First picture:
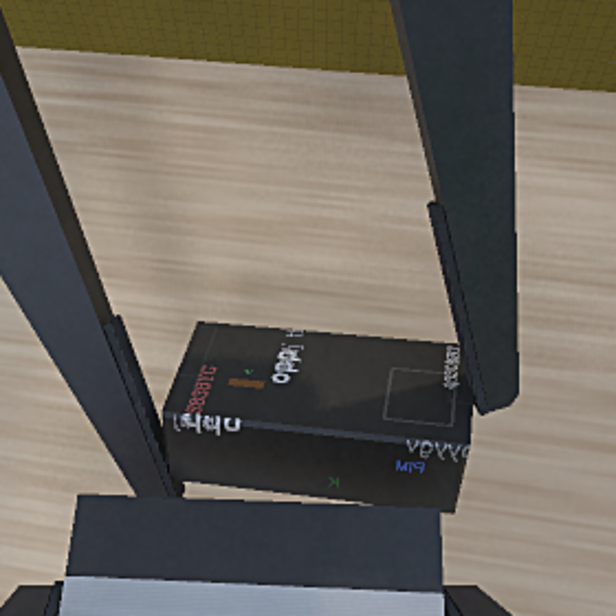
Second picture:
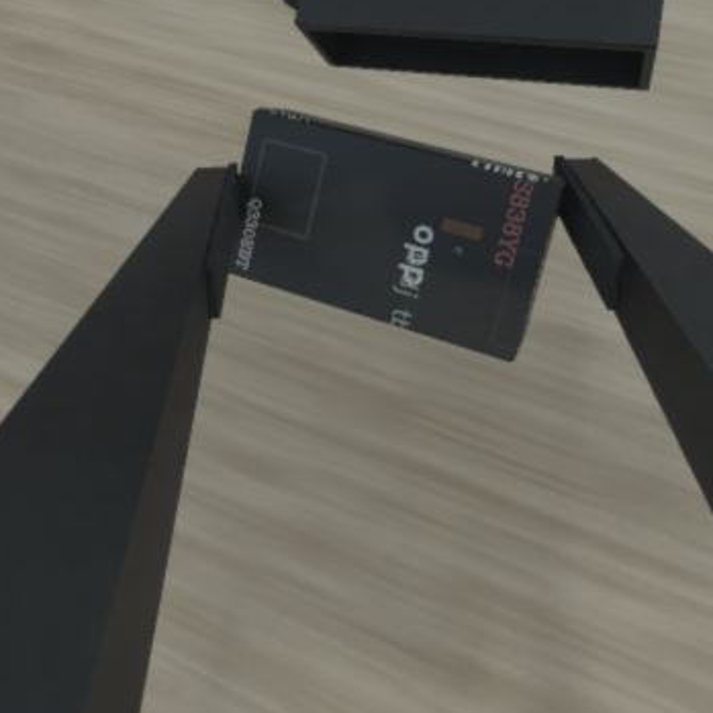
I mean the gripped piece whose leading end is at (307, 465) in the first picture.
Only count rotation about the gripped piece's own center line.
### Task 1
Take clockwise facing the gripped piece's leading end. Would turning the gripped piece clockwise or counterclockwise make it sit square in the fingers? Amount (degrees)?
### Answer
18° counterclockwise

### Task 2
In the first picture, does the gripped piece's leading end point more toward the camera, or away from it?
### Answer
toward

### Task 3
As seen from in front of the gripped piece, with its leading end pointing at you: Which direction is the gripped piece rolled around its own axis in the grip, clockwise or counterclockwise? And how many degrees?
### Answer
18° clockwise
